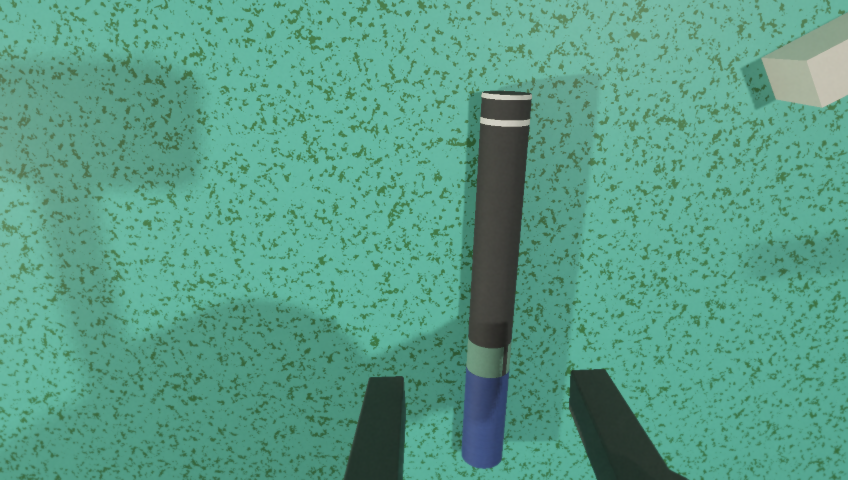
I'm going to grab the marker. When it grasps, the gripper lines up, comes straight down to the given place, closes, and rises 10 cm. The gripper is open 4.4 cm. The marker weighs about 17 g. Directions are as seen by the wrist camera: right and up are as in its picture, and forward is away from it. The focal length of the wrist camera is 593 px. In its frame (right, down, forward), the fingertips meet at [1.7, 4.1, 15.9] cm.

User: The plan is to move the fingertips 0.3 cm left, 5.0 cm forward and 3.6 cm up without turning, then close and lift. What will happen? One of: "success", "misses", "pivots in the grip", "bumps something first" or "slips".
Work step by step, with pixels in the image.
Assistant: Open fingertips: [400, 256] and [525, 251]
Their height above the table: 0.7 cm
Way in: clear.
The fingers overlap it by 0.9 cm from their tips.
Width at the pads: 1.6 cm
Once gripped, the pads press on it about 5° from head-on.
Weight: about 17 g
Center of mass: [492, 294], 1.5 cm horizontally from the middle of where it's gripped
The pads can hold that.
Answer: success
